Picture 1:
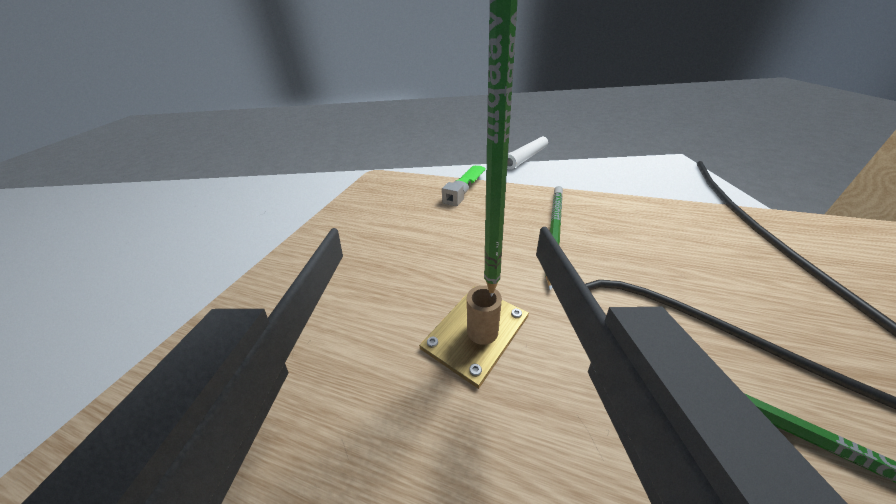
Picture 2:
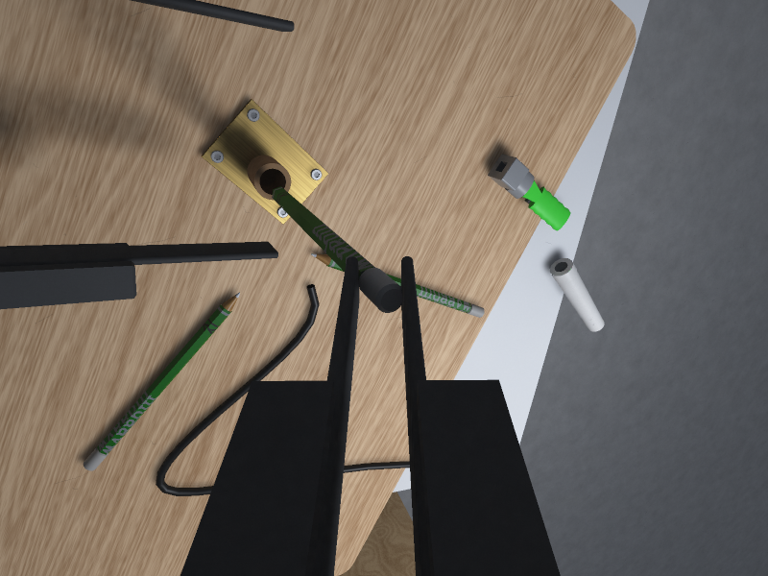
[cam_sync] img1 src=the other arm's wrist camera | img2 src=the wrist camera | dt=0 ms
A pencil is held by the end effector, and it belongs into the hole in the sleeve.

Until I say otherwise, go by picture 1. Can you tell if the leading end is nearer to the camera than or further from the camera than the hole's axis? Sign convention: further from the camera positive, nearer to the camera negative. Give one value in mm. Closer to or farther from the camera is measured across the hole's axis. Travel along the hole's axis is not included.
2
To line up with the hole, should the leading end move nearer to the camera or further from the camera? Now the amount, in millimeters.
Nearer, 2 mm
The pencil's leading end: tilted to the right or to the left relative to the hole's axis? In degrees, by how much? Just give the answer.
Right, 1°
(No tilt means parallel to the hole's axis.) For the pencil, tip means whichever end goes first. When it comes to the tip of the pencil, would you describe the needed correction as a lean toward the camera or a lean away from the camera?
Away
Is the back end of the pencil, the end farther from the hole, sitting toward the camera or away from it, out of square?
Away from it
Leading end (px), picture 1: (491, 296)
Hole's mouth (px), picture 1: (484, 297)
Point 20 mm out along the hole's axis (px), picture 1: (485, 269)
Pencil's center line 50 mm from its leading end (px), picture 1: (494, 213)
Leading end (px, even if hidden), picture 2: (274, 189)
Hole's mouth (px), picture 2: (272, 181)
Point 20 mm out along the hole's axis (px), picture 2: (280, 190)
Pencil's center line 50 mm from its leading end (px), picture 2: (299, 213)
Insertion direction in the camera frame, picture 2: [-0.37, -0.38, 0.85]
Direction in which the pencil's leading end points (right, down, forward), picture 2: [-0.40, -0.37, 0.84]
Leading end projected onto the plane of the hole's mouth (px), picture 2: (274, 189)
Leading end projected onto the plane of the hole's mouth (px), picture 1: (491, 296)
